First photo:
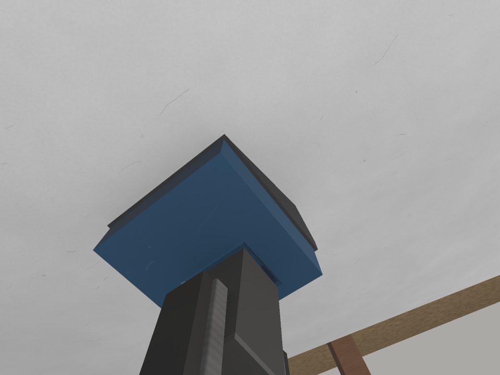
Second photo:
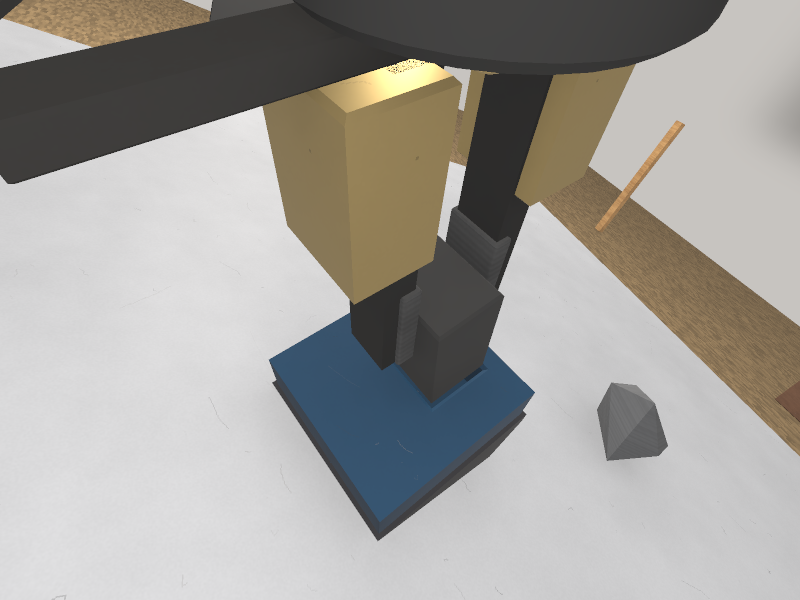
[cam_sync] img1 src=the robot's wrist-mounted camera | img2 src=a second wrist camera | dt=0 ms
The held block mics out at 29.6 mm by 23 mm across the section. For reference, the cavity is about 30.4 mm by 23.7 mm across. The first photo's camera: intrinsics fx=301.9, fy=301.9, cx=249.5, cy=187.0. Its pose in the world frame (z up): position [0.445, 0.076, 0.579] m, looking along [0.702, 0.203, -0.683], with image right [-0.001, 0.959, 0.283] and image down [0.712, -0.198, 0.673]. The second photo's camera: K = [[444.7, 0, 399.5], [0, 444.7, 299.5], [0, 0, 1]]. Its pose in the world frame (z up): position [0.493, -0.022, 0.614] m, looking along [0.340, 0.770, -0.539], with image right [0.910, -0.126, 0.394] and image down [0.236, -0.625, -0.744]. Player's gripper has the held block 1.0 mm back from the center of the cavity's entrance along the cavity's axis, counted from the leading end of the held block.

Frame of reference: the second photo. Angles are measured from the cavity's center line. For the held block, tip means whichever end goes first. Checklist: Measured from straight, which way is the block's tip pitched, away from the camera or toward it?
The tip is pitched 3.6° away from the camera.
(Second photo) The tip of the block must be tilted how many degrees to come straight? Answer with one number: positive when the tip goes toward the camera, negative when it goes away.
+3.6°
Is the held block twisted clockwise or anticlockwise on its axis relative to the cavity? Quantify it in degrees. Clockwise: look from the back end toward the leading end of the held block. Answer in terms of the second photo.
0.8 degrees clockwise
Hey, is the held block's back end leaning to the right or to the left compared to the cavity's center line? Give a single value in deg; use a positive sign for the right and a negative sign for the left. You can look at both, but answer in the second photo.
-3.0
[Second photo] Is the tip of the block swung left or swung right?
It's swung right.
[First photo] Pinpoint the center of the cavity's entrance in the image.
(231, 283)
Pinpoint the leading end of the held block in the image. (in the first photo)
(232, 284)
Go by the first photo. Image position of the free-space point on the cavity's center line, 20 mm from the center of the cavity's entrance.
(229, 321)
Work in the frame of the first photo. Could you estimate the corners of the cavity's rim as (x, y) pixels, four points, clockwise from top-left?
(185, 283), (242, 245), (278, 283), (221, 317)
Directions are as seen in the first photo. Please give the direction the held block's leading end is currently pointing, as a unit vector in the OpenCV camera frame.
[0.03, -0.33, 0.94]
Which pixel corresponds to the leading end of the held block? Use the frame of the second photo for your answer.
(429, 353)
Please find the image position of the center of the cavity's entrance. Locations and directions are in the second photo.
(429, 355)
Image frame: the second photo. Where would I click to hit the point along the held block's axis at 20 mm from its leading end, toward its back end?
(432, 324)
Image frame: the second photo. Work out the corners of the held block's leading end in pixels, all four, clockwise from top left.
(382, 342), (427, 311), (478, 365), (431, 401)
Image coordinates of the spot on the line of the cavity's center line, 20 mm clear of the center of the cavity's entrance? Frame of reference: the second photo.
(436, 324)
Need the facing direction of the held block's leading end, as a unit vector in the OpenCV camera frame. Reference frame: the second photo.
[0.01, 0.56, 0.83]
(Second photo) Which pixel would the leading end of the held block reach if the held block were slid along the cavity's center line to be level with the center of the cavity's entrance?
(429, 355)
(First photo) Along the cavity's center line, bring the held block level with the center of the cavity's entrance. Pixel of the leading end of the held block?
(232, 282)
